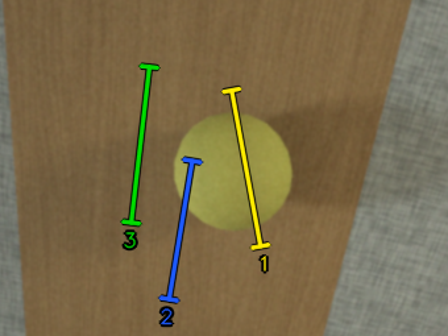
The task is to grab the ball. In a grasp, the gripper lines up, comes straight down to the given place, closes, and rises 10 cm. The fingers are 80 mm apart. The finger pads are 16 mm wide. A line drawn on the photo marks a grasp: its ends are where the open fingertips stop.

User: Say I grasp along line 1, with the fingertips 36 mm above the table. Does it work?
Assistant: Yes
